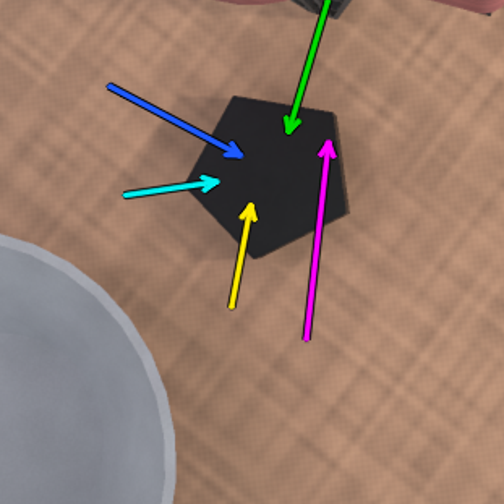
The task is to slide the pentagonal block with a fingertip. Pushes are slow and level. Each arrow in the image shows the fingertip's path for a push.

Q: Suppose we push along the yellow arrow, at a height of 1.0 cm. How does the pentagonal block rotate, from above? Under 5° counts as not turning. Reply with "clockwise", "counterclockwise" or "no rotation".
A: no rotation
